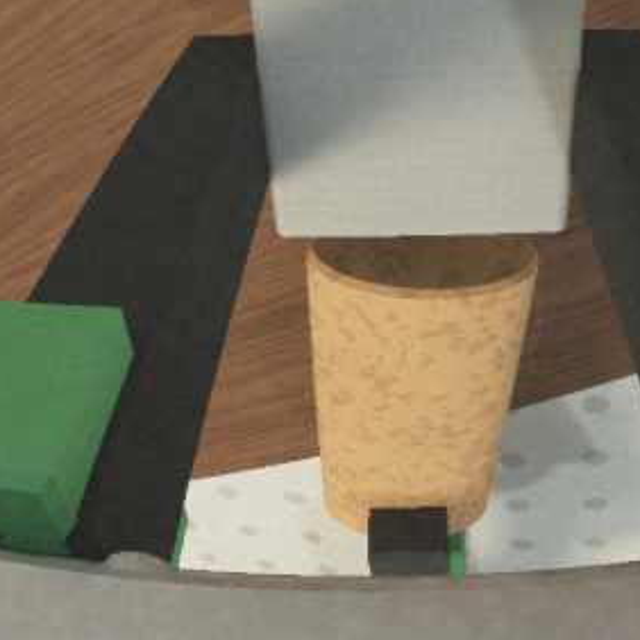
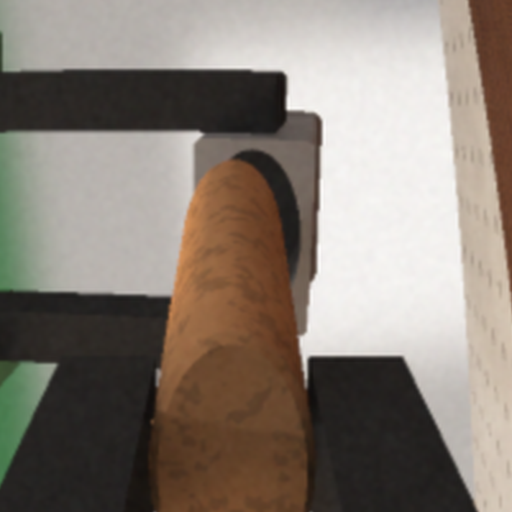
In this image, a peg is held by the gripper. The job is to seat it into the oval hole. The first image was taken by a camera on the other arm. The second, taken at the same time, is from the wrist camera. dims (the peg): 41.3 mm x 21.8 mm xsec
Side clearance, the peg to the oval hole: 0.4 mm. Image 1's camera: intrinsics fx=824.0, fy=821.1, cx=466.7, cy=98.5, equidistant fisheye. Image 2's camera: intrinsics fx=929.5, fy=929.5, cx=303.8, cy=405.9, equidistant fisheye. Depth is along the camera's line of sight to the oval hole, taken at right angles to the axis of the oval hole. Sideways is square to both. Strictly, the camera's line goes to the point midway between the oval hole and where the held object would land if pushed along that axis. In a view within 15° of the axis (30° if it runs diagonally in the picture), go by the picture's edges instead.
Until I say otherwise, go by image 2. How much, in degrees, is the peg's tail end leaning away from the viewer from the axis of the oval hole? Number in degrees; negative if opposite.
2
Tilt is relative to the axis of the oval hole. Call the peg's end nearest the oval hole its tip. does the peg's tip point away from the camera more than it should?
no
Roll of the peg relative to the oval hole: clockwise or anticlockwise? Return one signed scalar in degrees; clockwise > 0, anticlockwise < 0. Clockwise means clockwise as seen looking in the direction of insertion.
0
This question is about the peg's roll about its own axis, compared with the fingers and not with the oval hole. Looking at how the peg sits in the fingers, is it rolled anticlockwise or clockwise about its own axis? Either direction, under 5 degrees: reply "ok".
ok
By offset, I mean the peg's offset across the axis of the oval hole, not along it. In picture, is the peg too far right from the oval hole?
No
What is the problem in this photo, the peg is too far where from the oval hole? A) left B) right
A
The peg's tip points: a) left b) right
a
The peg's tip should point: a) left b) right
b
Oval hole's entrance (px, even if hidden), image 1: (420, 188)
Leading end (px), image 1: (423, 250)
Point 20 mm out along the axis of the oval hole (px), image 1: (422, 278)
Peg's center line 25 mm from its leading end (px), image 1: (416, 342)
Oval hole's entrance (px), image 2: (251, 239)
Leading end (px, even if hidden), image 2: (232, 250)
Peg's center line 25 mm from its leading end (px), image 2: (232, 292)
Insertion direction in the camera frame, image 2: [0.03, -0.41, 0.91]
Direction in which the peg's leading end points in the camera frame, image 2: [-0.07, -0.48, 0.88]
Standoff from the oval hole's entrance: 10.9 mm
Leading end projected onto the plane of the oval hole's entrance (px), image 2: (237, 238)
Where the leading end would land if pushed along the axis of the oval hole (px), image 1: (422, 199)
